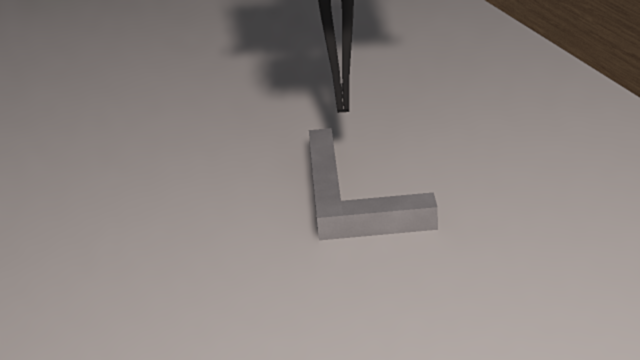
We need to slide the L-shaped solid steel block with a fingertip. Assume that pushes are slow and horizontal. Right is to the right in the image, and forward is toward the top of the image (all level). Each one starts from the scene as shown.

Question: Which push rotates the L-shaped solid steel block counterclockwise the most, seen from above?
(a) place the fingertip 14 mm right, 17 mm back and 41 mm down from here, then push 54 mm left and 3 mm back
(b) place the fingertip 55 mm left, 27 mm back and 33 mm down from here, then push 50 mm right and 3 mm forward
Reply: (a)
